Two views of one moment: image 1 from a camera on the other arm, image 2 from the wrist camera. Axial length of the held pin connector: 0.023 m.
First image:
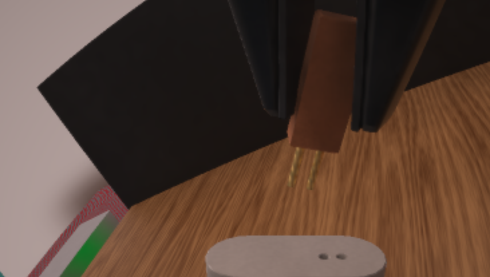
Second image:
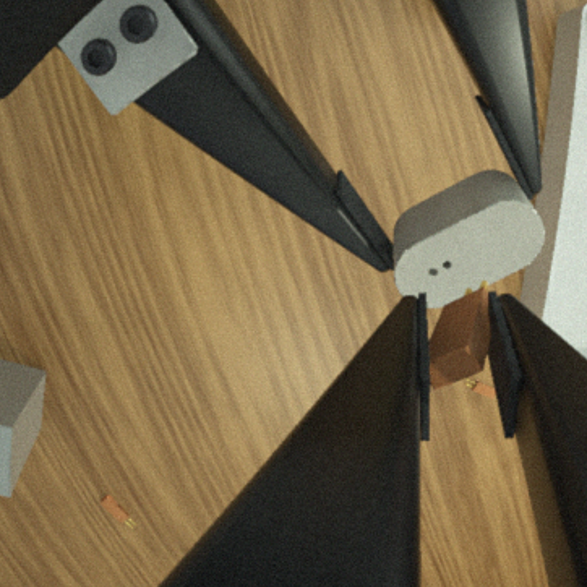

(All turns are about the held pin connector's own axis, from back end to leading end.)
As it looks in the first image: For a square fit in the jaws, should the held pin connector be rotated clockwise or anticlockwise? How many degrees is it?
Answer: Clockwise, 31 degrees
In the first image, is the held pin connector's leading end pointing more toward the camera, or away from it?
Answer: Away
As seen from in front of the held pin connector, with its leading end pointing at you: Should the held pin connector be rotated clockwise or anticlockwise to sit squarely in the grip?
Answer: Anticlockwise
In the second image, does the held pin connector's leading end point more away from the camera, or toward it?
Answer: Away
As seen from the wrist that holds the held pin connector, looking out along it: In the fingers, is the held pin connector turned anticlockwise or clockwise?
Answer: Anticlockwise
